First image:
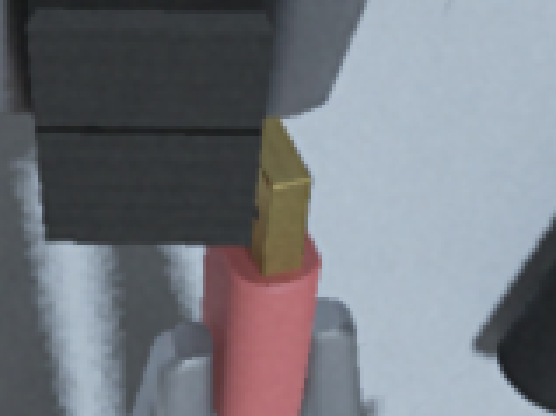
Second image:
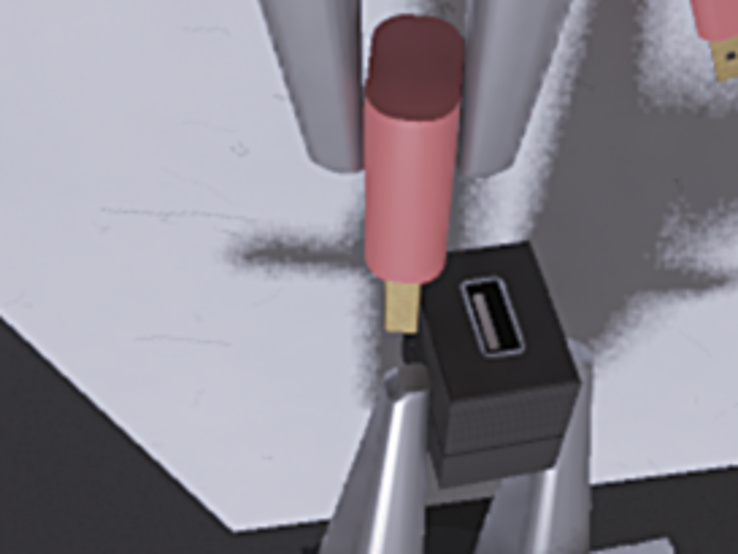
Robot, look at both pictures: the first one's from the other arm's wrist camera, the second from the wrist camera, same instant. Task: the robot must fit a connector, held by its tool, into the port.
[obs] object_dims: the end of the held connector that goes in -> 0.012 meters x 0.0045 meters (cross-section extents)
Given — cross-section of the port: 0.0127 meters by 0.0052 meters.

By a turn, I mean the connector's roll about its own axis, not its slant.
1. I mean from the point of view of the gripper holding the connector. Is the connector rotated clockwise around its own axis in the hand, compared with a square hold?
yes
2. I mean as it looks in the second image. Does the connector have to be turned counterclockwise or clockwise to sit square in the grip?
counterclockwise
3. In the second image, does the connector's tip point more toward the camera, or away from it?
away
